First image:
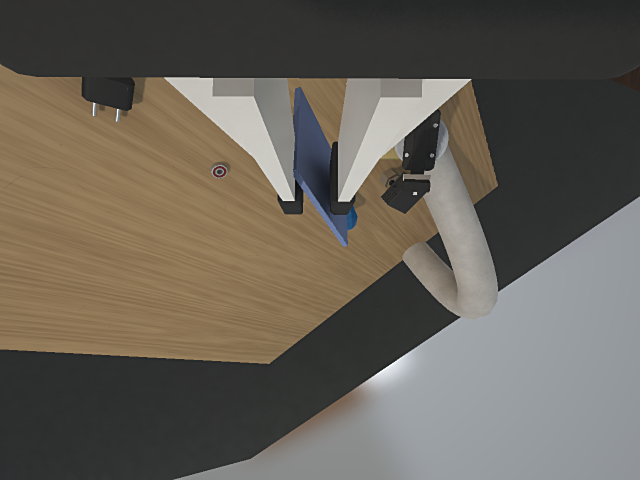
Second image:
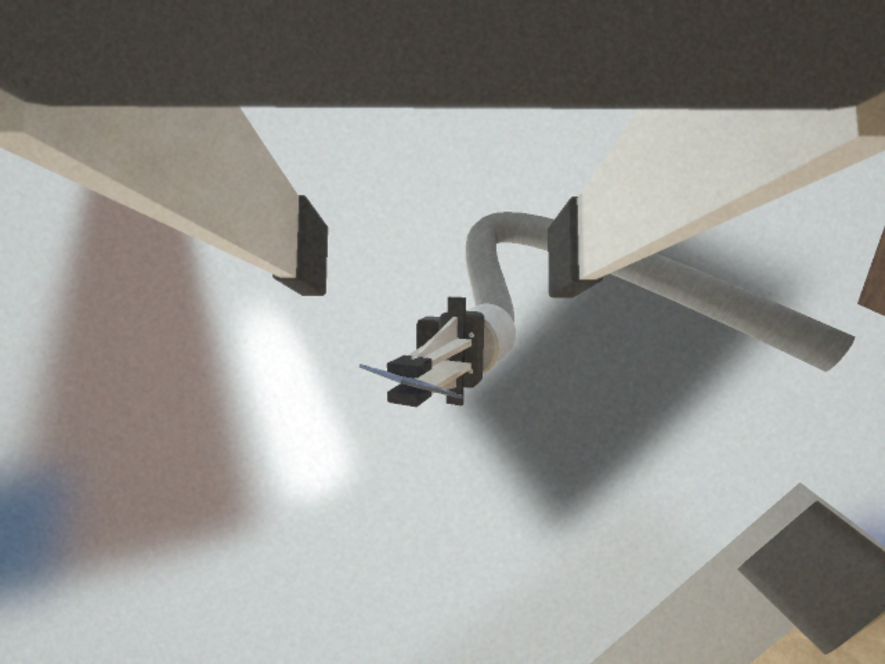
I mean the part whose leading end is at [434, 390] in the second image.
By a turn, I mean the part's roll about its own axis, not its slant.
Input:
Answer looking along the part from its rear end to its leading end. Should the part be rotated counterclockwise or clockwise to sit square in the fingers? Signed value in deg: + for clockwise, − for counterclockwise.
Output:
23.1
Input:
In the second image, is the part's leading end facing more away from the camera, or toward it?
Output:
toward
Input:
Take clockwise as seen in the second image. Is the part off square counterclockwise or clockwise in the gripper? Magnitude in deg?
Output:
clockwise, 23.1°
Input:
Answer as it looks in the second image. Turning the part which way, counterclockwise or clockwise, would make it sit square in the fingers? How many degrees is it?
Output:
counterclockwise, 23.1°
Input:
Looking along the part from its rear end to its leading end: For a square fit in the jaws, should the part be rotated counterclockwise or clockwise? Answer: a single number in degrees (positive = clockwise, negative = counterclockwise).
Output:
23.1
